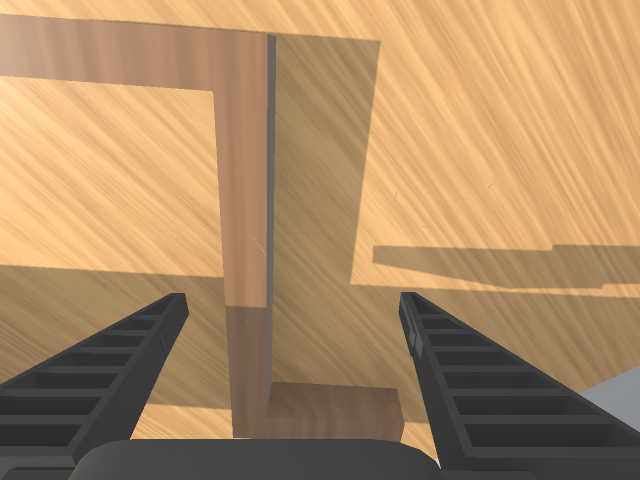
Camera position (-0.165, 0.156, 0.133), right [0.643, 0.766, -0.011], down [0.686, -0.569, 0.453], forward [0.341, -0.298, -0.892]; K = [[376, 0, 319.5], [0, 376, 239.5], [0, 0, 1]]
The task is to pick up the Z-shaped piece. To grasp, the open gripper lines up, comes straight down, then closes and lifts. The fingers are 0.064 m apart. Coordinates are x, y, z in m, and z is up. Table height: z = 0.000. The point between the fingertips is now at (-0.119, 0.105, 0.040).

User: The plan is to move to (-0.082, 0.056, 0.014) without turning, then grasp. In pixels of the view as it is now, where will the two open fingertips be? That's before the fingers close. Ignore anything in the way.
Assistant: (197, 378) and (344, 378)

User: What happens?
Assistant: It's held firmly, and lifts cleanly.

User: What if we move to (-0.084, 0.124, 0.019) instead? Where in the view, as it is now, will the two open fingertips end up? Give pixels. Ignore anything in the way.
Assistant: (312, 301) and (486, 300)
